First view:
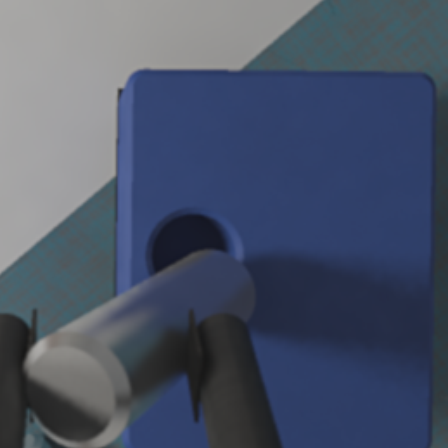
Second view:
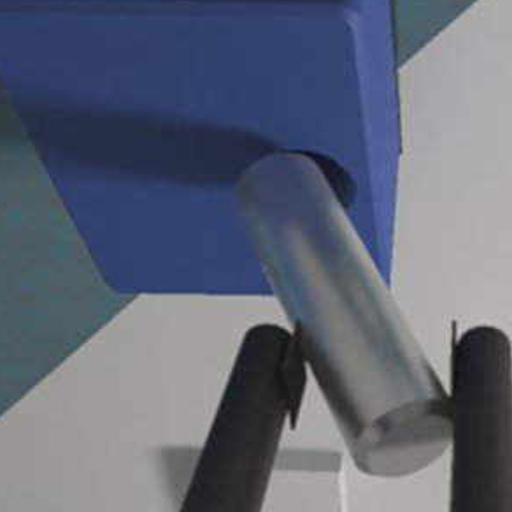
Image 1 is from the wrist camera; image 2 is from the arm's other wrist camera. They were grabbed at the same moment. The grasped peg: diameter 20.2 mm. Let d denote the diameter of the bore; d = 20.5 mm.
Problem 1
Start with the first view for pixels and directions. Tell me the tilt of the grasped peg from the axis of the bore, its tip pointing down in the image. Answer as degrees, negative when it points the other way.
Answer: -7
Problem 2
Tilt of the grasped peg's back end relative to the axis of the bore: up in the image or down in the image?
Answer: down
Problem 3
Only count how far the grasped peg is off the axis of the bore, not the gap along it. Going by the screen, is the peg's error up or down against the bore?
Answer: The error is down on the screen.
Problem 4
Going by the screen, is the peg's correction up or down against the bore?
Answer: The correction is up on the screen.
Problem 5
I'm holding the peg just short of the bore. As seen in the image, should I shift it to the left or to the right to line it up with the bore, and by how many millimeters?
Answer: To the left, 4.2 mm
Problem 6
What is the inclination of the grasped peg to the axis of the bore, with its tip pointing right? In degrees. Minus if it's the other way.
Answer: 26
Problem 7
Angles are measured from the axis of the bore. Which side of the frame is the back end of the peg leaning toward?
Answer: Left
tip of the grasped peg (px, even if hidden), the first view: (215, 290)
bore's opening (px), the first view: (194, 256)
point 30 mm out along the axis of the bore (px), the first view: (210, 266)
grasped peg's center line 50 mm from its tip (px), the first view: (131, 350)
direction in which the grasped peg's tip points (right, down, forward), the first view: [0.44, -0.13, 0.89]
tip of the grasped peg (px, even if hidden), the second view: (276, 186)
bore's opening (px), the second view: (304, 186)
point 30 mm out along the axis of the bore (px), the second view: (289, 294)
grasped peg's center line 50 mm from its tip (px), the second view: (358, 345)
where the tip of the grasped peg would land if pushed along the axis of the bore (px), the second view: (280, 163)
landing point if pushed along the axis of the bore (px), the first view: (211, 287)
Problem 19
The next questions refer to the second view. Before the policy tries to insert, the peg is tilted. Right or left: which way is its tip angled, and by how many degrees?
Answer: Left, 23 degrees
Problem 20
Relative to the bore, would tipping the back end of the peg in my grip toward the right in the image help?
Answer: No
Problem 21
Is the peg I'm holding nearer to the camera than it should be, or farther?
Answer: It's nearer than it should be.
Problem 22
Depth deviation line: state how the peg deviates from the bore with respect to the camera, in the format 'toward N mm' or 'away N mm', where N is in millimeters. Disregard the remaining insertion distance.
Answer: toward 6.3 mm
